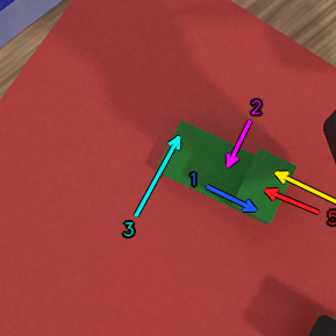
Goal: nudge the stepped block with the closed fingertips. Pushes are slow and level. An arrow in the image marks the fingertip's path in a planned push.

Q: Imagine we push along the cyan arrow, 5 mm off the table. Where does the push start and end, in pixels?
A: From [136, 215] to [178, 137]

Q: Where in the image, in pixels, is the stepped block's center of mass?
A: [244, 180]

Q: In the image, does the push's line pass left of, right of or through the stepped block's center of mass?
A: Left of it

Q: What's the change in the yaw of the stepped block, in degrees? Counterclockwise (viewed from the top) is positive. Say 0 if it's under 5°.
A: -29
